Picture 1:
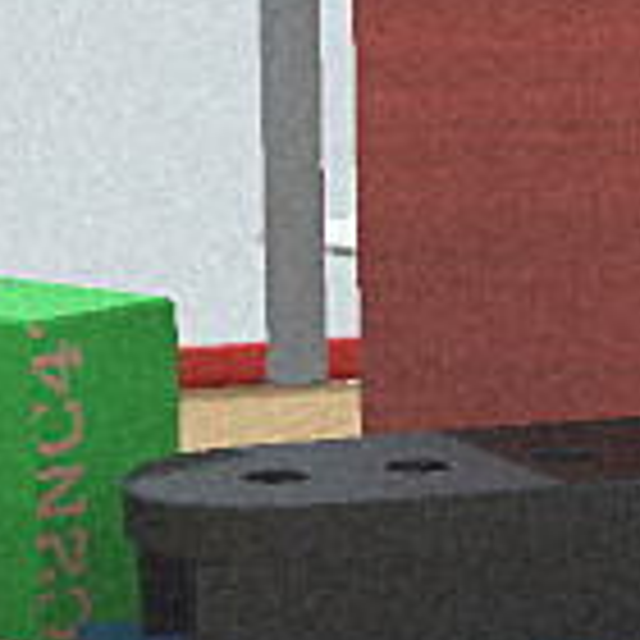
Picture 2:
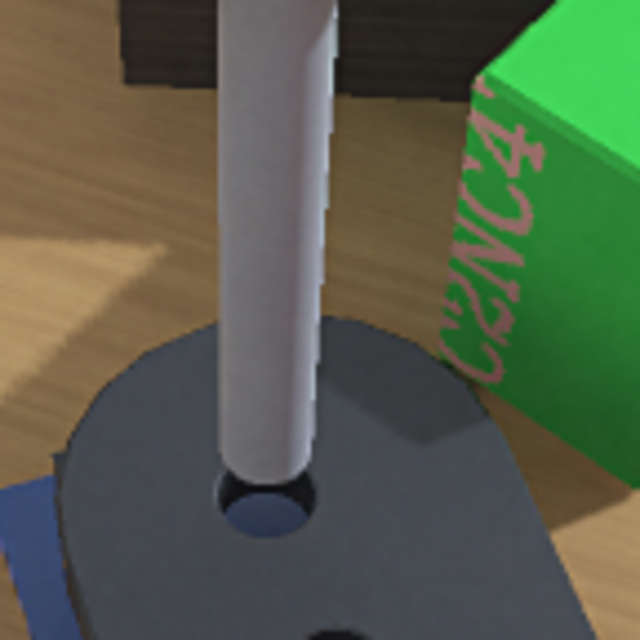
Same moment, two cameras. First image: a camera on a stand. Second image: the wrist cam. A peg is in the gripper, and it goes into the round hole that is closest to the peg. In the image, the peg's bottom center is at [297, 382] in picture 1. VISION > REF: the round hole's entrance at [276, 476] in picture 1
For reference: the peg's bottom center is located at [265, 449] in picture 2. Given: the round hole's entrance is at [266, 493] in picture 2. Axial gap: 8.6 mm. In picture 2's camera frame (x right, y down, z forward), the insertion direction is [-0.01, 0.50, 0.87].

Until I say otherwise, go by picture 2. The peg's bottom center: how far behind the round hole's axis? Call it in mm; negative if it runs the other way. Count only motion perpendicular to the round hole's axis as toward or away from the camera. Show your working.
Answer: Picture 2: bottom at [265, 449], round hole at [266, 493]
Picture 1: bottom at [297, 382], round hole at [276, 476]
Let g be the gap along the axis, d the offset away from picture 2's camera, and s the offset to the right in picture 2
s ≈ -0.1 mm
In picture 2 it looks 2.6 mm out along the axis: 0.52 g + 0.86 d = 2.6
In picture 1 it looks 8.3 mm out along the axis: 0.98 g + 0.02 d + 0.2 s = 8.3
Solving: g = 8.5 mm, d = -2.1 mm
Answer: -2.1
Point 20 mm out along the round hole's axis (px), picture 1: [271, 255]
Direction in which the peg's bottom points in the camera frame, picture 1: [0.04, 0.96, 0.27]
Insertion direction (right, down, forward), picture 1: [0.04, 0.96, 0.27]
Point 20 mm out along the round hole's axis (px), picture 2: [271, 306]
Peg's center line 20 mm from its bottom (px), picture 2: [271, 242]
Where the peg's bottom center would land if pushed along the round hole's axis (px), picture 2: [264, 522]
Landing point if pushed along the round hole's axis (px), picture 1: [299, 476]
